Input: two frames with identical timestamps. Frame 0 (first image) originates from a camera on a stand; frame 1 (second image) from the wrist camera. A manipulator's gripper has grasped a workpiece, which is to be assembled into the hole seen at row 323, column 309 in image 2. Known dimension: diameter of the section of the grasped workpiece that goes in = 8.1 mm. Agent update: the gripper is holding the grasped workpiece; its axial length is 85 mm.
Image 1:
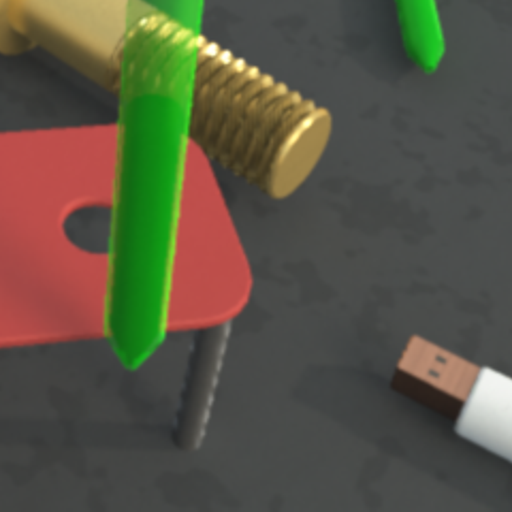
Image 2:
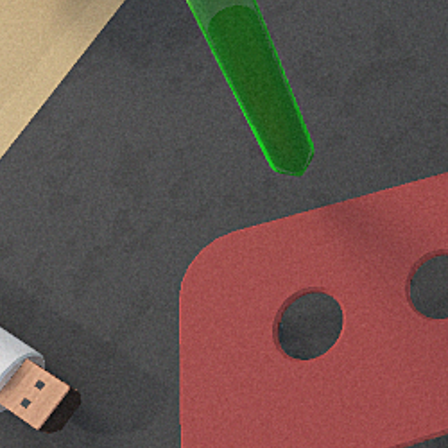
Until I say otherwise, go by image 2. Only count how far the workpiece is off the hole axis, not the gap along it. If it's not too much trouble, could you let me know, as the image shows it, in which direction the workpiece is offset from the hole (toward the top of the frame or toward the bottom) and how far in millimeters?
Toward the top of the frame, 27 mm

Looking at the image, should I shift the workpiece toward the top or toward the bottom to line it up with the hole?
Shift it toward the bottom of the image.

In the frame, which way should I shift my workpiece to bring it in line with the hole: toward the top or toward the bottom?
bottom

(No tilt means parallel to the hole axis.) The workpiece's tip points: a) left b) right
a

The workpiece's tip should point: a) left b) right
b

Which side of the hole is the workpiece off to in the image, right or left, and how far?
Left, 6 mm

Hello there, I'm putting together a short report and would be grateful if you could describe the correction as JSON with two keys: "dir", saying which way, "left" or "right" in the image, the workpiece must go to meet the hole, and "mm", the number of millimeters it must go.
{"dir": "right", "mm": 6}
